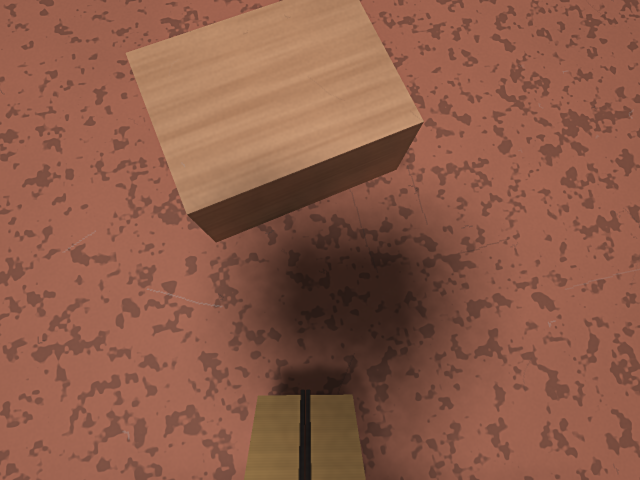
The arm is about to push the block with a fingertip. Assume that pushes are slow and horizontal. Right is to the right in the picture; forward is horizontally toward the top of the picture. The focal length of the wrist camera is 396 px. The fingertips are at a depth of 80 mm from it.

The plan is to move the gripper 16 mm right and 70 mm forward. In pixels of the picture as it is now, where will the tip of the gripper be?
[372, 114]

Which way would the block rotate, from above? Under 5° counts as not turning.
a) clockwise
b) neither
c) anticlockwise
c

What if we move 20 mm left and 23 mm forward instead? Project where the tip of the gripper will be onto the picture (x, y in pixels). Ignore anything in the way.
[213, 309]
